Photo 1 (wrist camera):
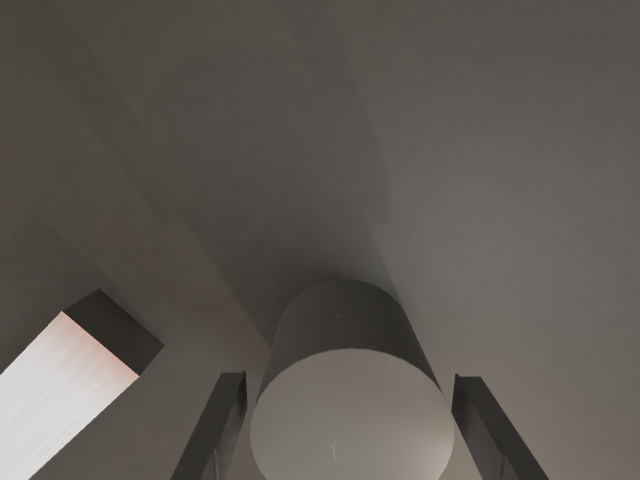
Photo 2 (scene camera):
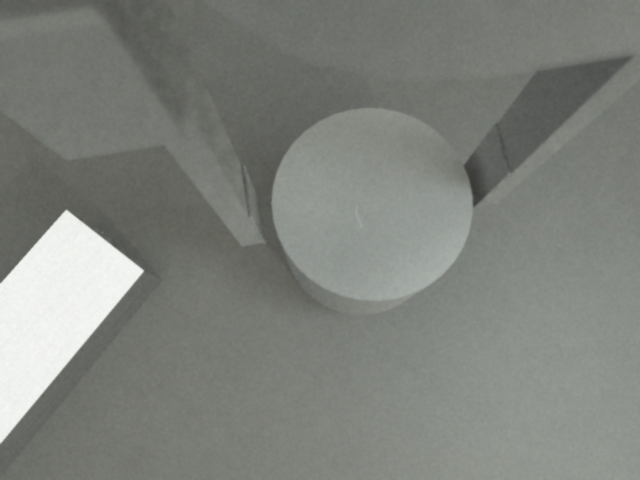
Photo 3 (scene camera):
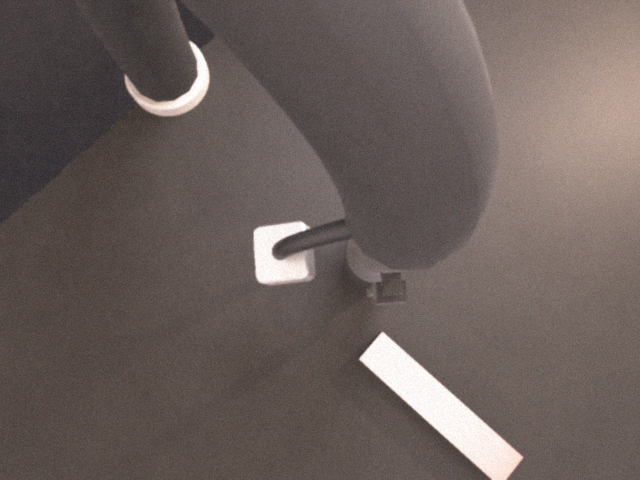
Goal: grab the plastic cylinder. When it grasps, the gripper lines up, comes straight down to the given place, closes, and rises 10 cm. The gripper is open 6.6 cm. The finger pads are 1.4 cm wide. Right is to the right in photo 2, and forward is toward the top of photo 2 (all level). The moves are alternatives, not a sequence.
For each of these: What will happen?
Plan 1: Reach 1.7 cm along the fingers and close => It's held firmly, and lifts cleanly.
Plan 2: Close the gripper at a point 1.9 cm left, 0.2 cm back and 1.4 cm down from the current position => A finger hits the plastic cylinder on the way in.
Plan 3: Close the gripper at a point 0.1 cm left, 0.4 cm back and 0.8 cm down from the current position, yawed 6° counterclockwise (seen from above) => It's held firmly, and lifts cleanly.
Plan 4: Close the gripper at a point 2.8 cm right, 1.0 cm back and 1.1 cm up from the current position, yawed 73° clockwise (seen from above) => A finger hits the plastic cylinder on the way in.
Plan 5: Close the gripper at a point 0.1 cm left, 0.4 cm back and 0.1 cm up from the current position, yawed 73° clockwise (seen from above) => It's held firmly, and lifts cleanly.
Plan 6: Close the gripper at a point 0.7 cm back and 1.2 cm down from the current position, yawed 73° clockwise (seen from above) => It's held firmly, and lifts cleanly.
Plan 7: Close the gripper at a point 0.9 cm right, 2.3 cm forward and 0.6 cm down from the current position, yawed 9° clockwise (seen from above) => It slips out as the fingers close.
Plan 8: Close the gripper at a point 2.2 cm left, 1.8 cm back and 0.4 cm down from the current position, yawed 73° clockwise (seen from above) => It slips out as the fingers close.
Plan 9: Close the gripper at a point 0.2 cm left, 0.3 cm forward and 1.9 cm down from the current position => It's held firmly, and lifts cleanly.
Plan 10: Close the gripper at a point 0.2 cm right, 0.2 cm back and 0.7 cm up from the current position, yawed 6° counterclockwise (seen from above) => It's held firmly, and lifts cleanly.
